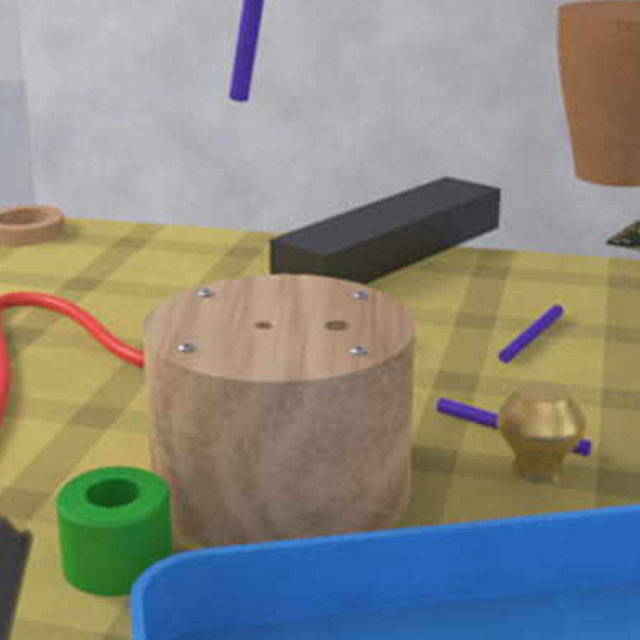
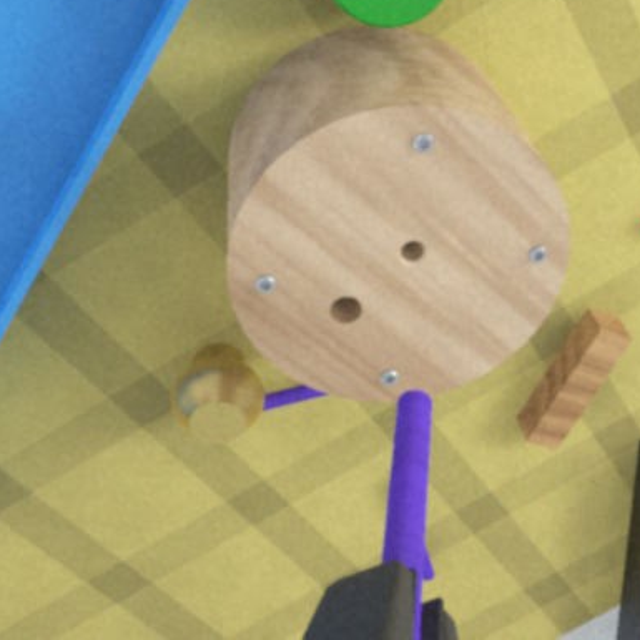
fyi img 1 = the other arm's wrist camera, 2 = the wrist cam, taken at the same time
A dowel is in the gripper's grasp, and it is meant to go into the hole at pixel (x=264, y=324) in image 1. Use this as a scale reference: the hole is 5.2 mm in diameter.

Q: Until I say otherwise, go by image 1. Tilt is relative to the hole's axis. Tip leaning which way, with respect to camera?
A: Away from the camera.
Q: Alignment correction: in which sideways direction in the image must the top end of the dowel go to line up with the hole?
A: Left
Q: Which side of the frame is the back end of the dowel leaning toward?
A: Right
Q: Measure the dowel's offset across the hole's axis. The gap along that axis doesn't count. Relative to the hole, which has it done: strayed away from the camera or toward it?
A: toward
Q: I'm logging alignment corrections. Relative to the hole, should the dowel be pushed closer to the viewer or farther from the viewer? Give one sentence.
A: It should be pushed farther from the viewer.
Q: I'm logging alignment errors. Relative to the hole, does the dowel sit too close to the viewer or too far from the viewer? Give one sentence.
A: It sits too close to the viewer.
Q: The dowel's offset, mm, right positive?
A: -5.4 mm
